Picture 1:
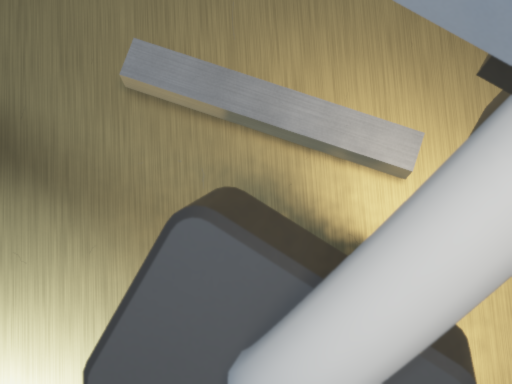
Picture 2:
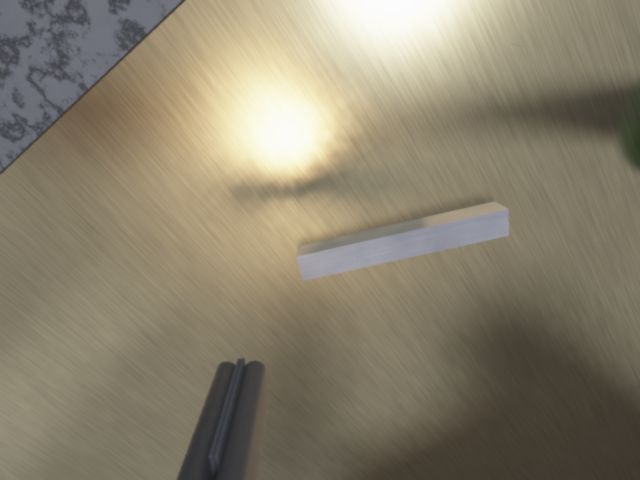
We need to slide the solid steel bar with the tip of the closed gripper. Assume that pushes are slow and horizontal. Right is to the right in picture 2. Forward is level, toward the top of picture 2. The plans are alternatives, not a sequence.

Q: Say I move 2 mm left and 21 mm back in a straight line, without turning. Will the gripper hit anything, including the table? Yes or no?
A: No

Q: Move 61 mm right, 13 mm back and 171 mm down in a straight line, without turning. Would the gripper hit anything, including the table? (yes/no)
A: yes

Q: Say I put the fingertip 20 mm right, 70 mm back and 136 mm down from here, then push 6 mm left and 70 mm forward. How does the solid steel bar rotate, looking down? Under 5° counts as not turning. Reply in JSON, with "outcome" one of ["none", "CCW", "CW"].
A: {"outcome": "CW"}

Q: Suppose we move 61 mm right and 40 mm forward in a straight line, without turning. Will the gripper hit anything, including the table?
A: No.

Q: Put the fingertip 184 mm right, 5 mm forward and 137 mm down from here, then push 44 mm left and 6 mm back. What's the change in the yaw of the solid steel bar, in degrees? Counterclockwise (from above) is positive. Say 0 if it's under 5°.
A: 0

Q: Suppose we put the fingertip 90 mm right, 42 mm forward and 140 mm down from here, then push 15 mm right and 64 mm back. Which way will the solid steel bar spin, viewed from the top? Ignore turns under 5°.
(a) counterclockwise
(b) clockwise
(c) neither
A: b

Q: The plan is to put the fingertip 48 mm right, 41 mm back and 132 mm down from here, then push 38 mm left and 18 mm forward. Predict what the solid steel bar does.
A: It slides, and turns clockwise by about 10° (seen from above).

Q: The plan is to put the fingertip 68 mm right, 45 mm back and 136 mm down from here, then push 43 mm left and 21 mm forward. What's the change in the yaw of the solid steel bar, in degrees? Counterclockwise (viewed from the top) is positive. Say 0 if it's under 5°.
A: -11

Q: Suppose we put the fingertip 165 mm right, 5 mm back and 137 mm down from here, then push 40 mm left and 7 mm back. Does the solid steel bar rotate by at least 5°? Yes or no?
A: No

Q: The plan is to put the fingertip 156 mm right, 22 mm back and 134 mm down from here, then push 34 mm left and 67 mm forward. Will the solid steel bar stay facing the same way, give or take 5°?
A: No.

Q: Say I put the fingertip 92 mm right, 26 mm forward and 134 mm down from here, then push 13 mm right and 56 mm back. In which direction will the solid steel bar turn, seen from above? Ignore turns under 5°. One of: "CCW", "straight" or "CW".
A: CW

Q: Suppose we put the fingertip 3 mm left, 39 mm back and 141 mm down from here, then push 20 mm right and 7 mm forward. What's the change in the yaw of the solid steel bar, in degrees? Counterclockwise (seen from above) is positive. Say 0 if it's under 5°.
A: 0
